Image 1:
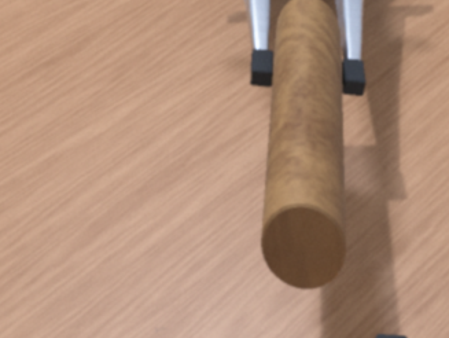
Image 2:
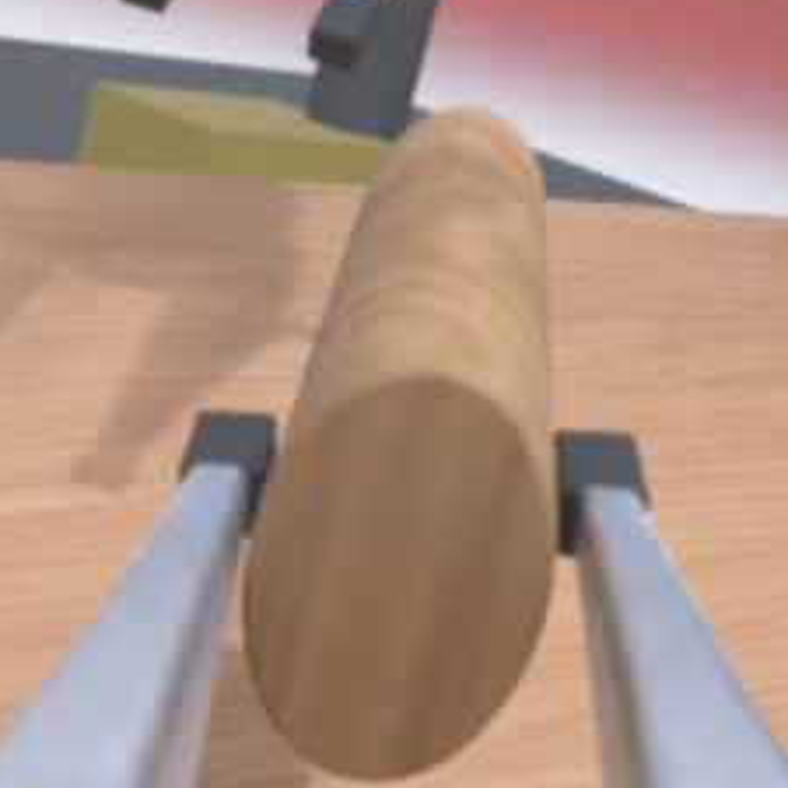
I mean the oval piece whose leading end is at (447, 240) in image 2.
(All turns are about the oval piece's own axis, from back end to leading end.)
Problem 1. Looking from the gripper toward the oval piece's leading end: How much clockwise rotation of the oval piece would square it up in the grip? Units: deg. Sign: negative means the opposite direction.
-11

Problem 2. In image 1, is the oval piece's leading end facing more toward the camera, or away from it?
toward

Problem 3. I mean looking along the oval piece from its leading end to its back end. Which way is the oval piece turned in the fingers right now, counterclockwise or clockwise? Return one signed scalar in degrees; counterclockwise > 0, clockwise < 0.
11

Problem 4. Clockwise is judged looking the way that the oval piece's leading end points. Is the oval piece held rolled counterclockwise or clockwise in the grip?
clockwise

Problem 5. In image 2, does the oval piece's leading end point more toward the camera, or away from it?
away
